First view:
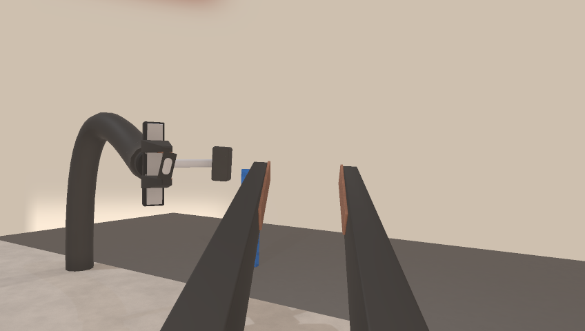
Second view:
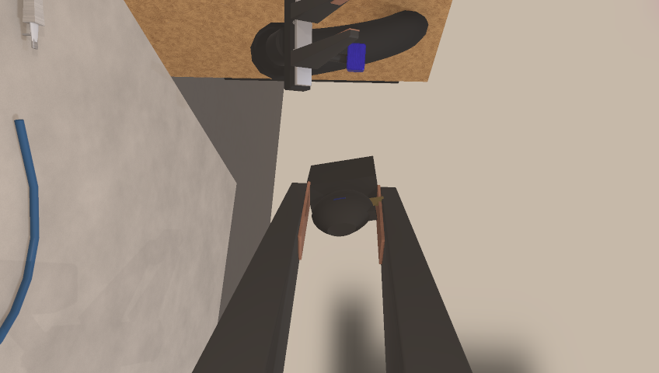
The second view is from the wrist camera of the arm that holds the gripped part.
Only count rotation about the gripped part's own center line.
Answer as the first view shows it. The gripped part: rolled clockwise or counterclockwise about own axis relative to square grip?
Clockwise

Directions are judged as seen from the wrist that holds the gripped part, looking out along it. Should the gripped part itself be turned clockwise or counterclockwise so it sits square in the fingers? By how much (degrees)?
Clockwise, 12 degrees

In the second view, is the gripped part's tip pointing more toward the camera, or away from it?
Away

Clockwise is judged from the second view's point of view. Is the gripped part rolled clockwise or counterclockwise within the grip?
Counterclockwise

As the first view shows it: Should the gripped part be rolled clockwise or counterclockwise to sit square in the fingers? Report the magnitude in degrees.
Counterclockwise, 12 degrees
